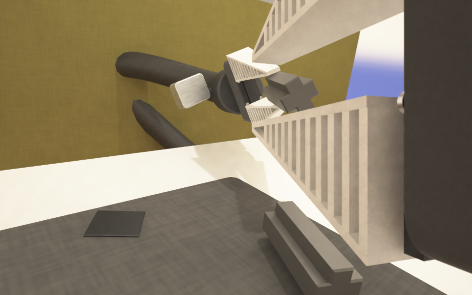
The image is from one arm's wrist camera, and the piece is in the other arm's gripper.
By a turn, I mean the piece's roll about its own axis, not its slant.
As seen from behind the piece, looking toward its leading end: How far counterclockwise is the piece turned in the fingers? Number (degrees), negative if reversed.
-10

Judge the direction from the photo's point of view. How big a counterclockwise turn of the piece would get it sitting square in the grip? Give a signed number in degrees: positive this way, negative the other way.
-10

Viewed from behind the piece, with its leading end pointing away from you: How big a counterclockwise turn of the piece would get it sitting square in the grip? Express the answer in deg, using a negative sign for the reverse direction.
10
